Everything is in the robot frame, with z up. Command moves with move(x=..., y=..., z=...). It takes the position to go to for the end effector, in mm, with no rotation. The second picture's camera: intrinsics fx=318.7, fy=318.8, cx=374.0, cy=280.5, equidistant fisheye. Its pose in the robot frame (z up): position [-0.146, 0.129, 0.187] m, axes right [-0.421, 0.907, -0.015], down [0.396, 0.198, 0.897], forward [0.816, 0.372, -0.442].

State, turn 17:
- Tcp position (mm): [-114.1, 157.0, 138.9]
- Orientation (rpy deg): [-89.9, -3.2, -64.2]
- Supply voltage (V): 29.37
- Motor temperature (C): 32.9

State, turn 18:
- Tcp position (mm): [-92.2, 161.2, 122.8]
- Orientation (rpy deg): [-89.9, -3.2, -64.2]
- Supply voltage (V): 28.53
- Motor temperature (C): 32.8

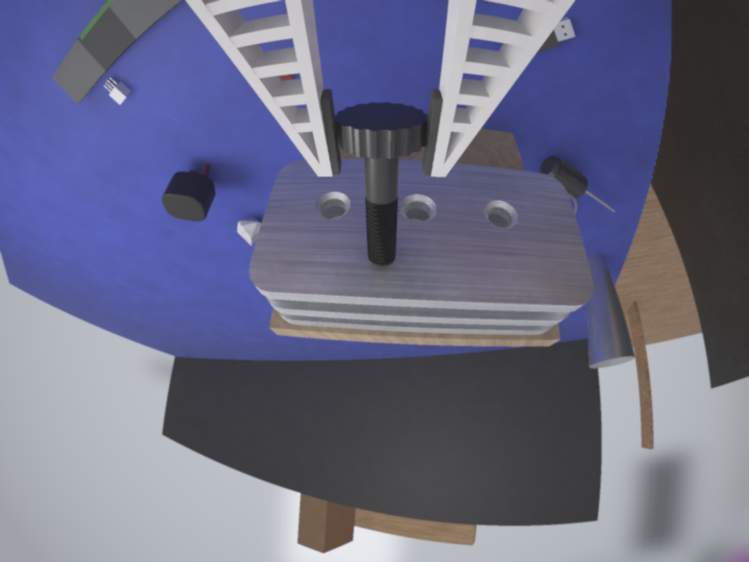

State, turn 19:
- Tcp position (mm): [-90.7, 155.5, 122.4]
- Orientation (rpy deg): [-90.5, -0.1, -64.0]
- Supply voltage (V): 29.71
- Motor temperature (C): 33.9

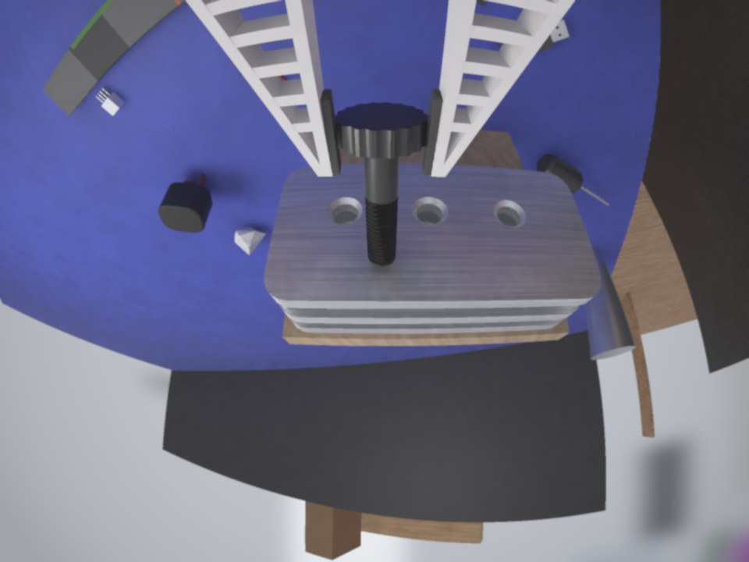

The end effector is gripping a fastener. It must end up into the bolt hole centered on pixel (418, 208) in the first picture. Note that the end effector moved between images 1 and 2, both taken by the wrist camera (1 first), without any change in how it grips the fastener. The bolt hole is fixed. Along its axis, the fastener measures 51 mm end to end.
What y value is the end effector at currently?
155.5 mm

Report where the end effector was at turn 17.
[-114.1, 157.0, 138.9]
